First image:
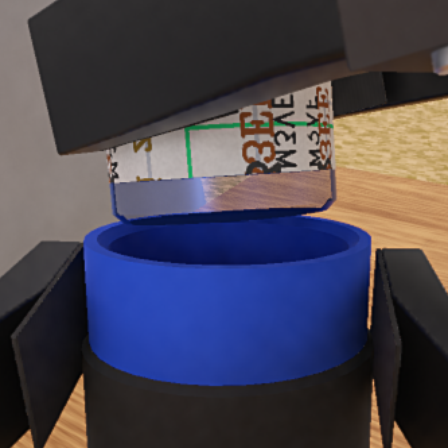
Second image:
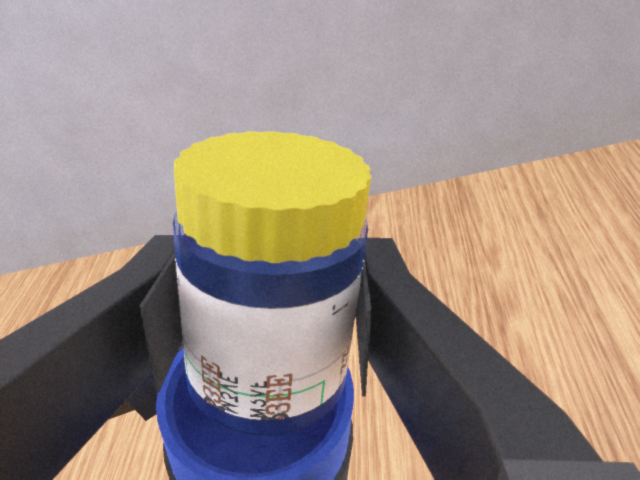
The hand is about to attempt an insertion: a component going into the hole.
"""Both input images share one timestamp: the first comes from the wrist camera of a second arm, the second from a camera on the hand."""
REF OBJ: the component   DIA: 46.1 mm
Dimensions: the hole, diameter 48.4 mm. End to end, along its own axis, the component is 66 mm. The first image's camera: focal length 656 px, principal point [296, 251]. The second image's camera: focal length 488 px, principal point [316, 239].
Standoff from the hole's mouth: 3 mm

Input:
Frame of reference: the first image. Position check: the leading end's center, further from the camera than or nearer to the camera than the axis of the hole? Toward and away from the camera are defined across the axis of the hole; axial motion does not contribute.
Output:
Further

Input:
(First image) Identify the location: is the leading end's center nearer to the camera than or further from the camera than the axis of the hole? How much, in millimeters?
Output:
4 mm further
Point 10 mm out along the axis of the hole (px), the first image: [230, 184]
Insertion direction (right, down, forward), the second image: [-0.03, 0.78, 0.62]
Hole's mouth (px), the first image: [230, 234]
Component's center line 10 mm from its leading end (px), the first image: [223, 167]
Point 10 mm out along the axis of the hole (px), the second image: [255, 367]
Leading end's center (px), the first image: [227, 215]

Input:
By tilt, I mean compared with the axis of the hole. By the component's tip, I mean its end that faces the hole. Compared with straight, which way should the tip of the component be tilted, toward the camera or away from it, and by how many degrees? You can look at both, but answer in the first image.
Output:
Away from the camera, 7°

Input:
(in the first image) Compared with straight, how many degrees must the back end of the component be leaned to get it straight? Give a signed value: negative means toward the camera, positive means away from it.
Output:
-7°

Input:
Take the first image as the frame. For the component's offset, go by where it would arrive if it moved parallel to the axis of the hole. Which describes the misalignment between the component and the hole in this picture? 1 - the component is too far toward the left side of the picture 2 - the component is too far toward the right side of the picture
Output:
1

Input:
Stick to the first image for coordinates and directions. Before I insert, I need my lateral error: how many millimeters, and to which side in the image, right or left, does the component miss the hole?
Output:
1 mm, left
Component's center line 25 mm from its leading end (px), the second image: [269, 306]

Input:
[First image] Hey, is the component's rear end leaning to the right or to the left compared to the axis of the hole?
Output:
Left

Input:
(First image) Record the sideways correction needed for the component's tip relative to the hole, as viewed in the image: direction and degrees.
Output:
Left, 4°
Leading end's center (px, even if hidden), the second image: [267, 372]
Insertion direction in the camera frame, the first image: [-0.02, 0.97, 0.22]
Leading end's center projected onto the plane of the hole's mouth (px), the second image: [267, 378]
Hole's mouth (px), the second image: [257, 388]
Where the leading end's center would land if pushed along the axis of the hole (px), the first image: [227, 230]

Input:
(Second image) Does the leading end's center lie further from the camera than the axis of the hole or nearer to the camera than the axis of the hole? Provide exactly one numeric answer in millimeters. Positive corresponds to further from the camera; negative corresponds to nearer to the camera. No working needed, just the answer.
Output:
3

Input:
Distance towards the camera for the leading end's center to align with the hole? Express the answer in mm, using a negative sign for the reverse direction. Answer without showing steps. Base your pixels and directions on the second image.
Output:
3
